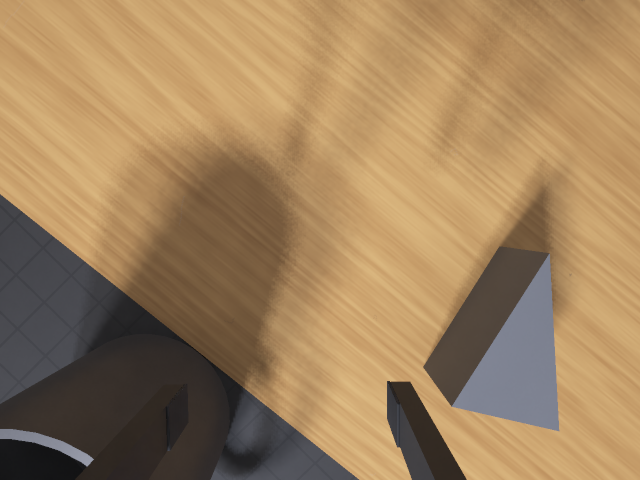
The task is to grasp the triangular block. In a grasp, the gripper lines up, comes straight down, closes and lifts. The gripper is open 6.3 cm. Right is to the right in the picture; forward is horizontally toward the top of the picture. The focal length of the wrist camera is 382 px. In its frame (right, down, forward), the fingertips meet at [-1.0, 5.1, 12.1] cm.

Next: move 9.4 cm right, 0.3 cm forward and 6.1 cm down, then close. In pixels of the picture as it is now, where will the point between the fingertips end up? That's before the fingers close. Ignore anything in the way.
[493, 334]

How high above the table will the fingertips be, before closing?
2.1 cm

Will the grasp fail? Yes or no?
No

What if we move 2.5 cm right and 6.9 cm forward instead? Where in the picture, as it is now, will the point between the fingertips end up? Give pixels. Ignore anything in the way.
[368, 182]

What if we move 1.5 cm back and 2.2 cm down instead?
[292, 412]

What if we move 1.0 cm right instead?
[320, 401]
